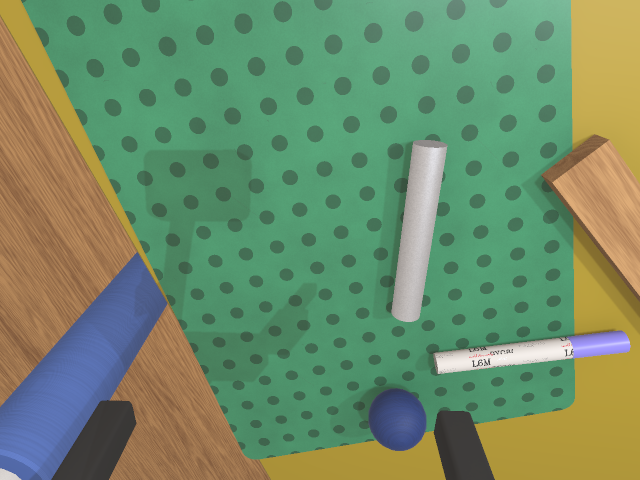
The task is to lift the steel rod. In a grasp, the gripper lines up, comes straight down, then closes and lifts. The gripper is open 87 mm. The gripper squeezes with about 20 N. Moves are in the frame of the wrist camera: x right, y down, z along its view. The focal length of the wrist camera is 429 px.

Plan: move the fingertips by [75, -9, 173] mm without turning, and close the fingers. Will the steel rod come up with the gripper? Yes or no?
No
